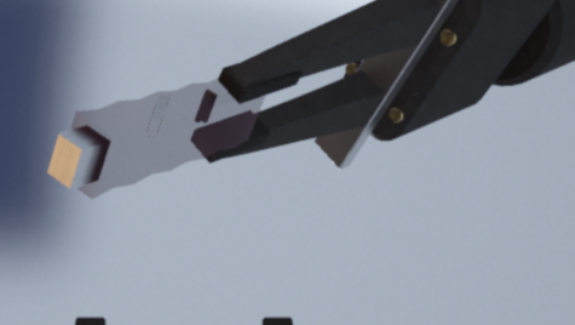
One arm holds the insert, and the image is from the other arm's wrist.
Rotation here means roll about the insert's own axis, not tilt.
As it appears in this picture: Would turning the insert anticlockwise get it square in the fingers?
no
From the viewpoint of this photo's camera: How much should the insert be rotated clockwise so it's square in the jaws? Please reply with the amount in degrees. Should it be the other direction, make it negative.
12
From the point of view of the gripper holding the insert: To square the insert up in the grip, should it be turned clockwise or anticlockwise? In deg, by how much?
12 degrees anticlockwise
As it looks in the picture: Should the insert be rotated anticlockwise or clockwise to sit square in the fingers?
clockwise
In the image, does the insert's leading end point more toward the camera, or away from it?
toward
